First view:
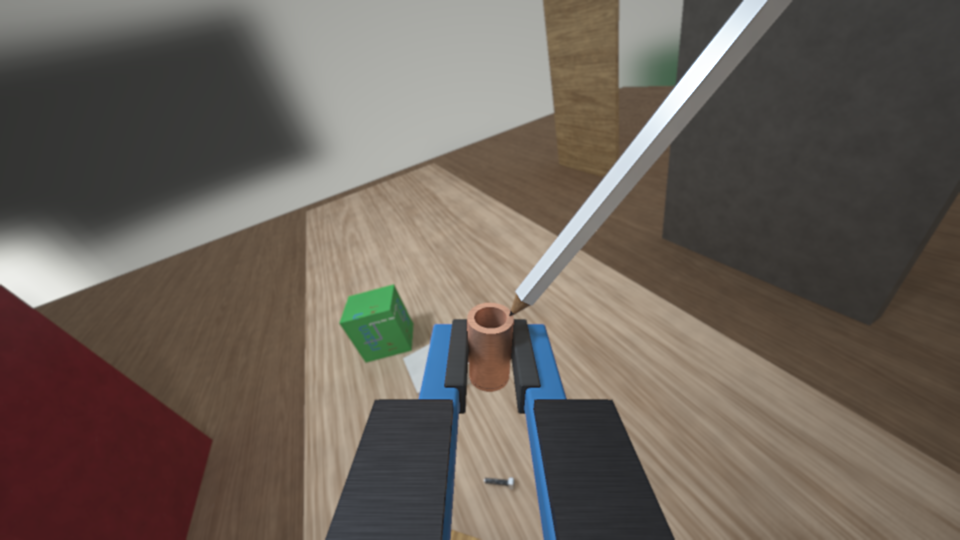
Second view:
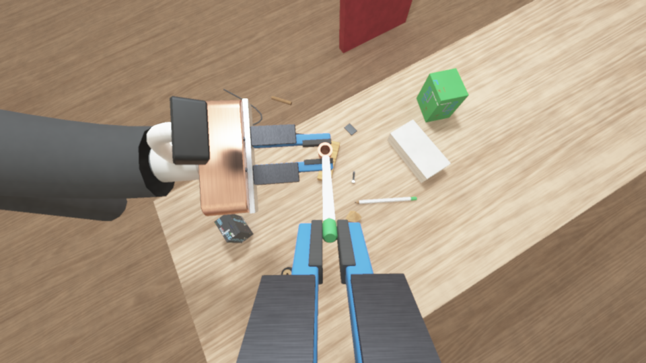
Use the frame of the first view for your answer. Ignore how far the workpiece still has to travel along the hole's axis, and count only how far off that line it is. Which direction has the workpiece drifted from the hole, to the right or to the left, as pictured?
It has drifted to the right.
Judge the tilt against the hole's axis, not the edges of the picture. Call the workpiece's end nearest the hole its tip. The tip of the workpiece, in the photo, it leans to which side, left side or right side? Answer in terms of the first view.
left
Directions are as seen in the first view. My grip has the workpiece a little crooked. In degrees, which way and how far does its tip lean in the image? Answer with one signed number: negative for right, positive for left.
29°
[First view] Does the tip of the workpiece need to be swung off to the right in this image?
Yes.
